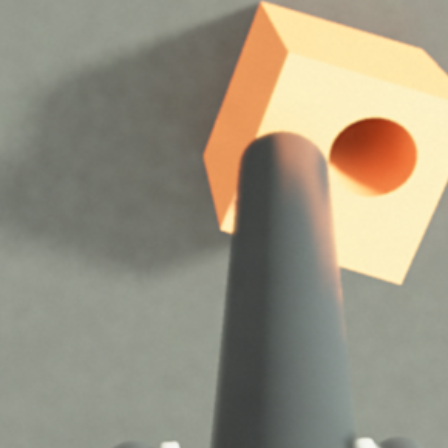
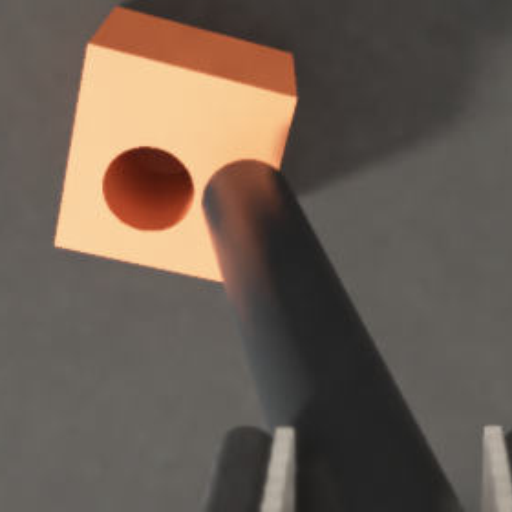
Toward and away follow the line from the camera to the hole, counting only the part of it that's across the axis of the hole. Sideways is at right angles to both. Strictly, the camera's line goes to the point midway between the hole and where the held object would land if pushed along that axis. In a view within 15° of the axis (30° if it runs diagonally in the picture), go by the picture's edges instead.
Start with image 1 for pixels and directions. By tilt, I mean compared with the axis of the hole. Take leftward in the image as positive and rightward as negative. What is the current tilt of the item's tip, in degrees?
-7.9°
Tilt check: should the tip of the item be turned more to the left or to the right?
left
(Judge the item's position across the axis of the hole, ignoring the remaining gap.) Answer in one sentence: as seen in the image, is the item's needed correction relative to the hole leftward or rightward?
Its needed correction is rightward.
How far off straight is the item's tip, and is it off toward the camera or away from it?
5.1°, away from the camera
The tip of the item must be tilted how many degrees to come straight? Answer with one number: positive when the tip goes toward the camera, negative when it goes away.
+5.1°
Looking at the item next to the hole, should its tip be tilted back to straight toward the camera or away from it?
Its tip should be tilted back toward the camera.
